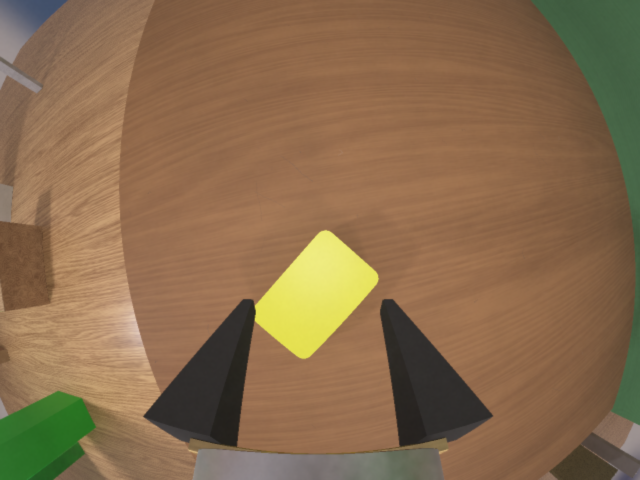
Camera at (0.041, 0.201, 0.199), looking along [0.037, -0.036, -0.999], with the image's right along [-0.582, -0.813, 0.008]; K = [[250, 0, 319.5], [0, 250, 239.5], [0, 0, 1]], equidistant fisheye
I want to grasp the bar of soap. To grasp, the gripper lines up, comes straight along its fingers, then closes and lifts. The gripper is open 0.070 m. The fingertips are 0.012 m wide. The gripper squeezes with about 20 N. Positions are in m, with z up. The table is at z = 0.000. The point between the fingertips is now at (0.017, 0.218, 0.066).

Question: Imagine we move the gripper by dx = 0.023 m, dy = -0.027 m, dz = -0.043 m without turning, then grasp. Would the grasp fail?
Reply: Yes
